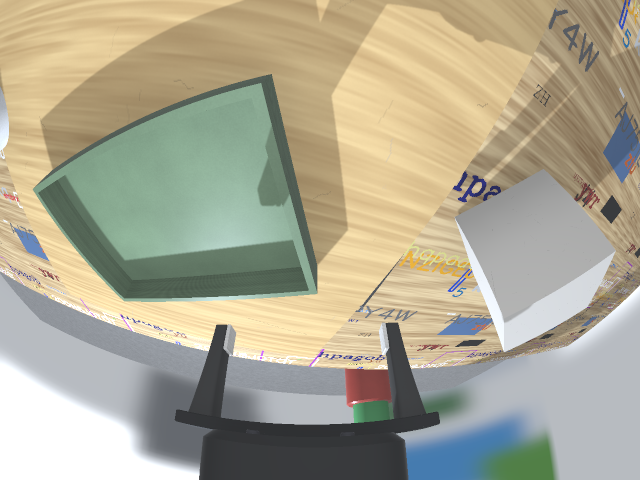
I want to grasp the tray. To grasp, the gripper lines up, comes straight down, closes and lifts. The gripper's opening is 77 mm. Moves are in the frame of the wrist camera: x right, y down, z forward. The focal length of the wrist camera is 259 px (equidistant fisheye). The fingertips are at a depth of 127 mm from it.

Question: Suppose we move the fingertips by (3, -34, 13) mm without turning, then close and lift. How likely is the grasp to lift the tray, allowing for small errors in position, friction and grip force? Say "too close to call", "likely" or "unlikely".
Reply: likely

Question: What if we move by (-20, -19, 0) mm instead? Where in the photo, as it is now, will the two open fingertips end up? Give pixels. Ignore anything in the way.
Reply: (198, 291) and (342, 291)

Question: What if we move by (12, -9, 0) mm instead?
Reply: (254, 314) and (402, 309)
